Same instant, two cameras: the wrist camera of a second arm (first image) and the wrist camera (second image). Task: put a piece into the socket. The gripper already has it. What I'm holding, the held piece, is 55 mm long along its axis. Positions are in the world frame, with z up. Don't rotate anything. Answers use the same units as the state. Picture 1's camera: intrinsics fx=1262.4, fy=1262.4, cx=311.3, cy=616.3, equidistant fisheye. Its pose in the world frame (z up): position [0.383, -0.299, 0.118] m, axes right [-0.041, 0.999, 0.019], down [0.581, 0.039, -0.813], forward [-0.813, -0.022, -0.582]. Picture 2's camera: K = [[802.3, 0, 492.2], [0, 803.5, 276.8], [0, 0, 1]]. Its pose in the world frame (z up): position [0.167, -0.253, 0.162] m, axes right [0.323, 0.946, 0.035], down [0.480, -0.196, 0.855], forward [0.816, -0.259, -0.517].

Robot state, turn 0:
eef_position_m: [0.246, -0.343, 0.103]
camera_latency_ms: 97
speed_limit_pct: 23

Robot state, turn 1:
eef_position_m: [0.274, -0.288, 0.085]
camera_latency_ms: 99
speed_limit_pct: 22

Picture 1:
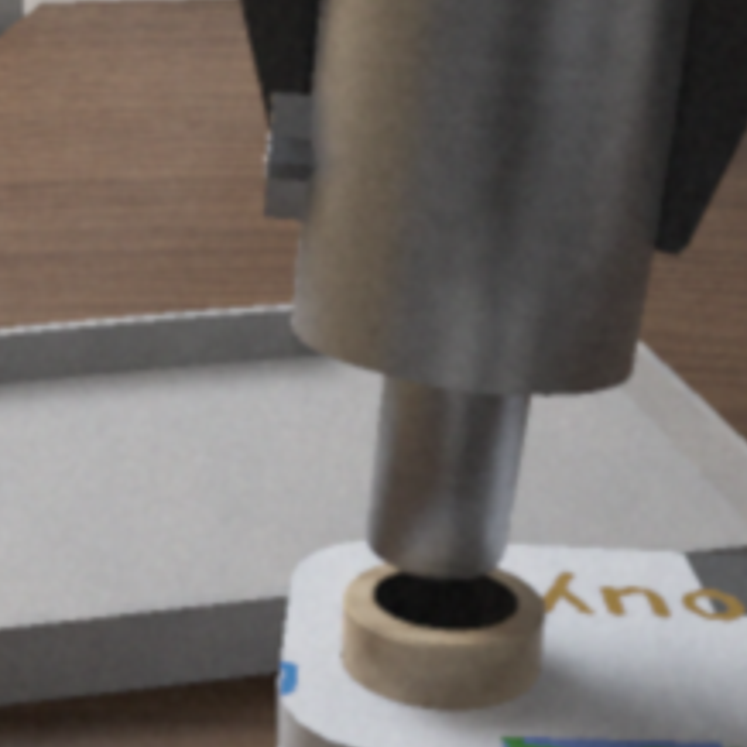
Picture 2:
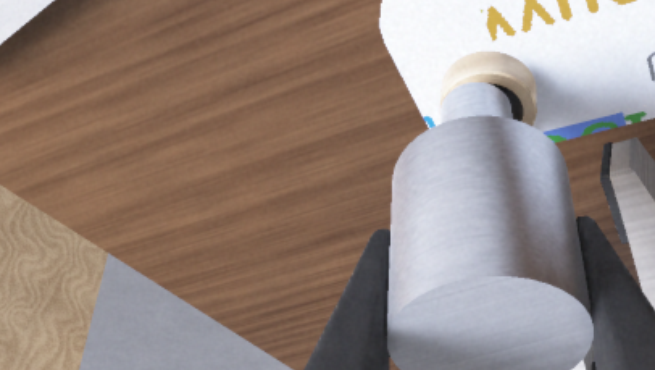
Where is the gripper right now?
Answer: [0.274, -0.288, 0.085]

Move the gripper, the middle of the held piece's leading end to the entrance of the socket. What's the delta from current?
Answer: [0.004, 0.001, -0.003]

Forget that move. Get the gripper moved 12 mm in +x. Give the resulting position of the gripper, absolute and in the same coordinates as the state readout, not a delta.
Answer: [0.286, -0.288, 0.085]
